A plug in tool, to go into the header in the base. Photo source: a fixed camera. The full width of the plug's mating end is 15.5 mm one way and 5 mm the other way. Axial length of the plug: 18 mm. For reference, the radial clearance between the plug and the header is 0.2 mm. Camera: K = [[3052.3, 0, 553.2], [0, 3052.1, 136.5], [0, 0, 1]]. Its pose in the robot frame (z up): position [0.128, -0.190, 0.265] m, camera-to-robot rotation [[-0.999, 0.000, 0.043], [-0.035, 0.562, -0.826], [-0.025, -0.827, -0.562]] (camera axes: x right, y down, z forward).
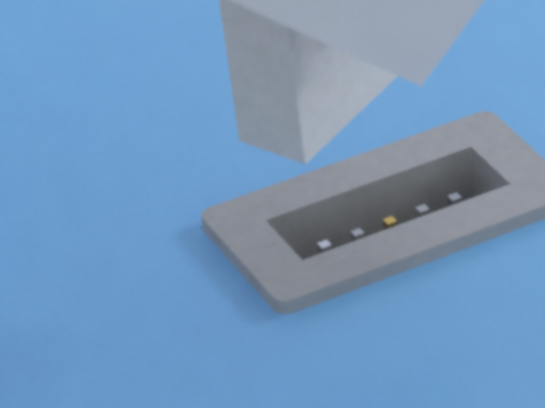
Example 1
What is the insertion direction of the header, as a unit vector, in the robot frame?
[0.00, 0.00, -1.00]
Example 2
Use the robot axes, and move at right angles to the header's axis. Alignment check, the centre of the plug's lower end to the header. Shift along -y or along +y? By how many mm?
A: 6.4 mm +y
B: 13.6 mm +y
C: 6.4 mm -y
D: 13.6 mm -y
C
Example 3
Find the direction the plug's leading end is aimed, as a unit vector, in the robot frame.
[-0.02, -0.07, -1.00]
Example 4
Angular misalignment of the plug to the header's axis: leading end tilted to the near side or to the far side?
Far side
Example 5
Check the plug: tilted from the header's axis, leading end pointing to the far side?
Yes
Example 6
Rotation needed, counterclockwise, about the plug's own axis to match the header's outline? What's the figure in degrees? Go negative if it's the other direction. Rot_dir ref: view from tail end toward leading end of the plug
-27
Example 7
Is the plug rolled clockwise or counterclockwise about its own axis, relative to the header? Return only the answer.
Counterclockwise
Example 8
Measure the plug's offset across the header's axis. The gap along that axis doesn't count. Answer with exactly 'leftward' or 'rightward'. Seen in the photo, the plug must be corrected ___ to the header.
rightward
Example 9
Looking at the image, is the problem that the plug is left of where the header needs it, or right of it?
It's left of it.
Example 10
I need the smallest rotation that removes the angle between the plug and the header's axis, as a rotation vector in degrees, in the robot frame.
[4, -1, 0]
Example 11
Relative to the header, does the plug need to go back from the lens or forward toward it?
Back from the lens, 6.2 mm.
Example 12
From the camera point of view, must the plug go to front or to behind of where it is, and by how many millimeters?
To behind, 6.2 mm
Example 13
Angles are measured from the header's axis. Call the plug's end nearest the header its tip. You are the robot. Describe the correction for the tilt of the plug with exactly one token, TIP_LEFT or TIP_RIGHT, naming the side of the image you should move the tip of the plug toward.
TIP_LEFT
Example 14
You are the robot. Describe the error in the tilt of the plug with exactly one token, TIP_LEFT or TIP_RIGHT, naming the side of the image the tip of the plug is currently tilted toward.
TIP_RIGHT
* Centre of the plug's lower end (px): [343, 89]
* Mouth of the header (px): [388, 201]
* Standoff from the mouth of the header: 13.3 mm
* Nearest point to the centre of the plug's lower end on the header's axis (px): [377, 34]
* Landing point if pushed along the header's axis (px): [356, 258]
